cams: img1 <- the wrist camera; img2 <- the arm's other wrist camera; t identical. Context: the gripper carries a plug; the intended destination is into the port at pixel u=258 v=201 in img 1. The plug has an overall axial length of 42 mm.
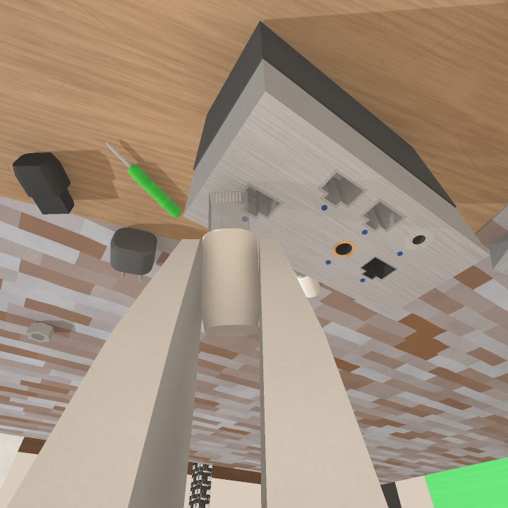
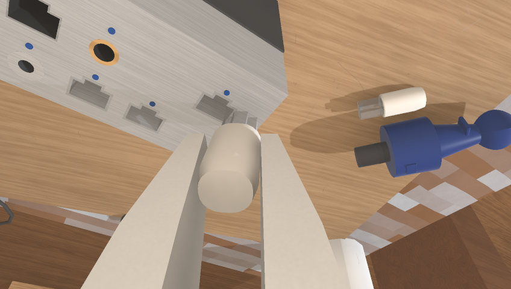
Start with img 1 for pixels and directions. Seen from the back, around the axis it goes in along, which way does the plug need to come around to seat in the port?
Clockwise
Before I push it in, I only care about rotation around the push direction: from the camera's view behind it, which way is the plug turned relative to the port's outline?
Counterclockwise
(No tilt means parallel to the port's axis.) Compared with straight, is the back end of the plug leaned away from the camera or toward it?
Away from the camera
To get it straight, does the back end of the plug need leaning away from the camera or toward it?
Toward the camera
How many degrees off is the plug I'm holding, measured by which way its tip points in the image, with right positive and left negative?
-4°
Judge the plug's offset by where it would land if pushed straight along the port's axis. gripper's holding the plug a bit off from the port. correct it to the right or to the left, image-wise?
to the right
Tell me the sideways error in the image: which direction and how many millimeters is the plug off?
Left, 9.6 mm
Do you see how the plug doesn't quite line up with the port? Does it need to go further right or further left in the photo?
It needs to go further right.
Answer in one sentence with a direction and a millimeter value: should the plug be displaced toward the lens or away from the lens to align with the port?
It should be displaced 4.0 mm away from the lens.
